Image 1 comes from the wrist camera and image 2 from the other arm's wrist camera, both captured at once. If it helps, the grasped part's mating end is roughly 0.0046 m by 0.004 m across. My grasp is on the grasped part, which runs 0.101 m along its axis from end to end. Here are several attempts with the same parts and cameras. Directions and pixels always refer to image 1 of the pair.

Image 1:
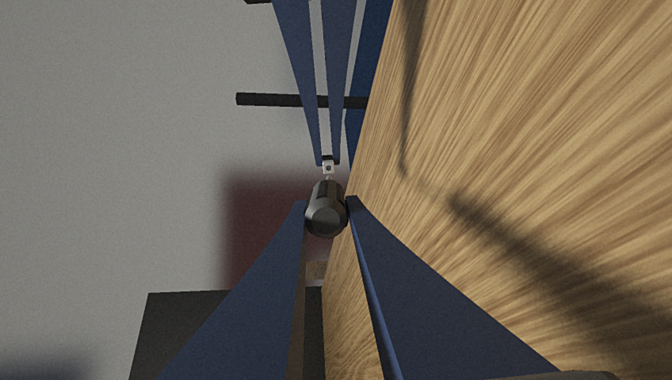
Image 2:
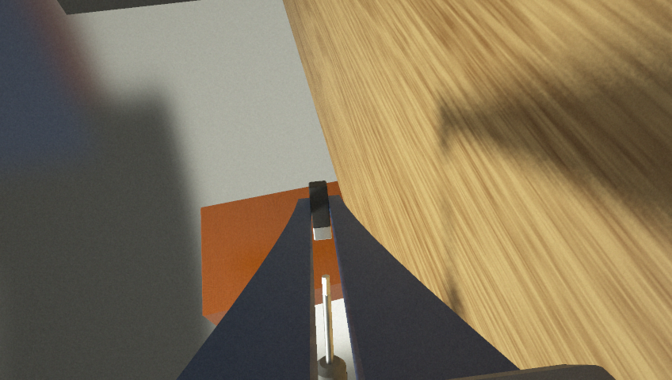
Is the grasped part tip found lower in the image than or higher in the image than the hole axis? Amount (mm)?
Lower, 1 mm

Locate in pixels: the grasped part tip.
(329, 177)

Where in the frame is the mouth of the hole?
(328, 168)

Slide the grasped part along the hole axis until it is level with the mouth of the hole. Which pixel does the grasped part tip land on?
(328, 169)

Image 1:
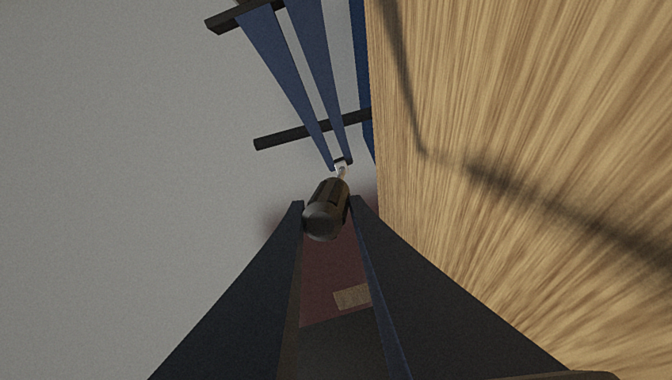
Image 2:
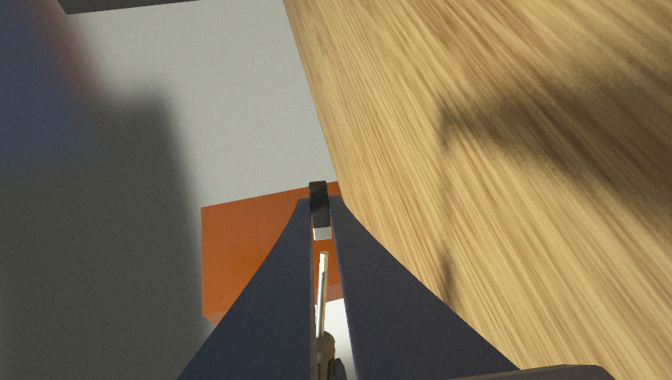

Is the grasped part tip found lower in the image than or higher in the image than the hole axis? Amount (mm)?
0 mm

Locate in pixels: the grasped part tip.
(342, 171)

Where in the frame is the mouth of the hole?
(342, 169)

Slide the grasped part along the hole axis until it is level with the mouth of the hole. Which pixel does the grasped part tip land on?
(342, 168)

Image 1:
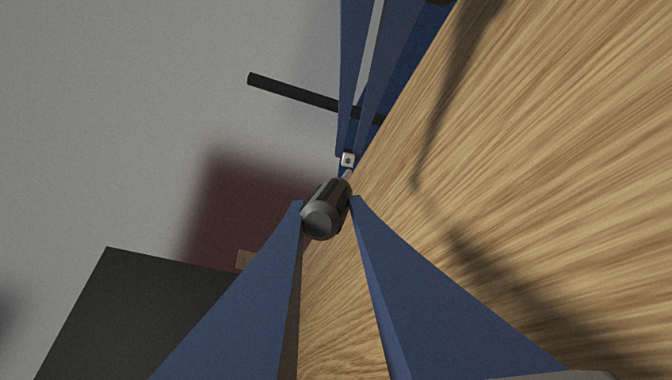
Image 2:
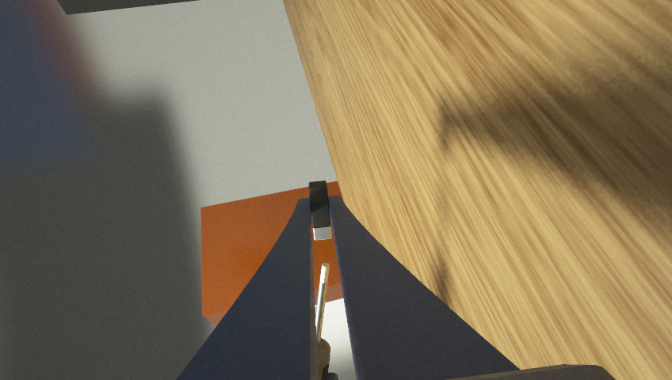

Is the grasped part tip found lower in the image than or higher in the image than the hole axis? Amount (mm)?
Lower, 4 mm

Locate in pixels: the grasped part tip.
(348, 171)

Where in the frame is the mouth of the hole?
(348, 160)

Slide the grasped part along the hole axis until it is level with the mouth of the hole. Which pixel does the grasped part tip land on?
(347, 165)

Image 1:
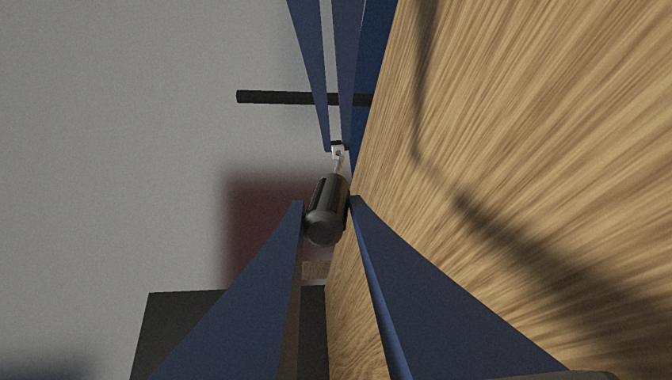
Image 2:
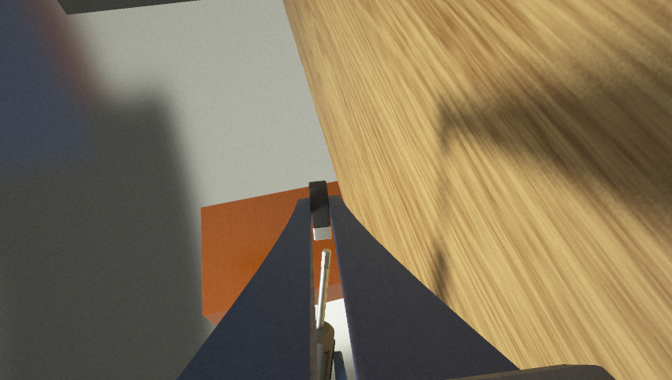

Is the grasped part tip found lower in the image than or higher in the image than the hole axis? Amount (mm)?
Lower, 1 mm

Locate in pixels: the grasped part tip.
(341, 157)

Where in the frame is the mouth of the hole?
(338, 153)

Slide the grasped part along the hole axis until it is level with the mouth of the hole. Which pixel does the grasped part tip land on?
(340, 154)

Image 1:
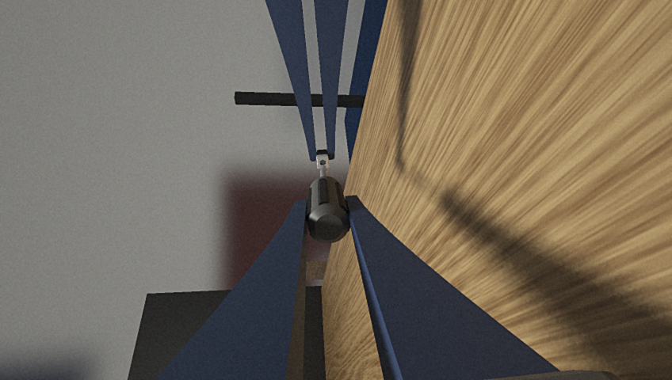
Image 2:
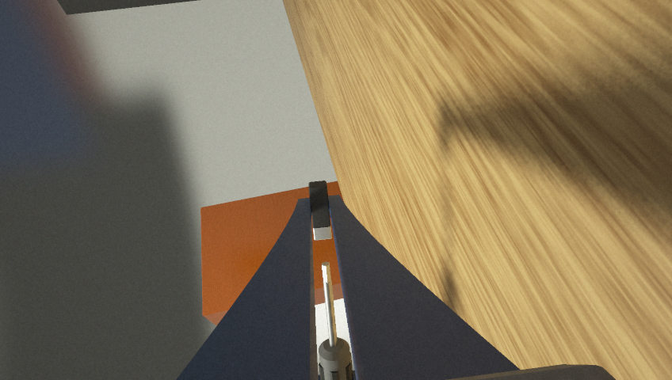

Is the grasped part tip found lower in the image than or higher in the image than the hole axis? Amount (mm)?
0 mm

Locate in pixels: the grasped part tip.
(323, 167)

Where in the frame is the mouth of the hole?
(322, 162)

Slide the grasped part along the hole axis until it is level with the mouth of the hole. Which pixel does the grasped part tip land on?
(322, 162)

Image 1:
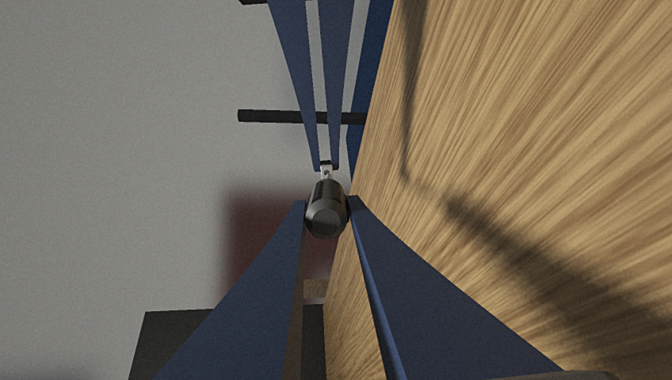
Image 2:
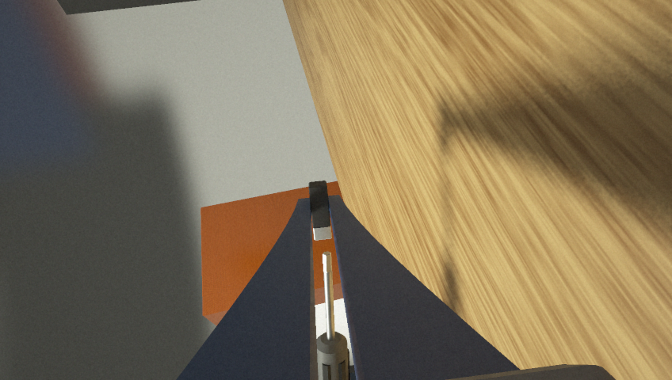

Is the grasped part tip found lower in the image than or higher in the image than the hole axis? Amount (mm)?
0 mm

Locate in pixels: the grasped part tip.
(329, 176)

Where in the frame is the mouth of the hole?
(326, 172)

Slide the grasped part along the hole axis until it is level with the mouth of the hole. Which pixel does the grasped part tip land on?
(328, 173)
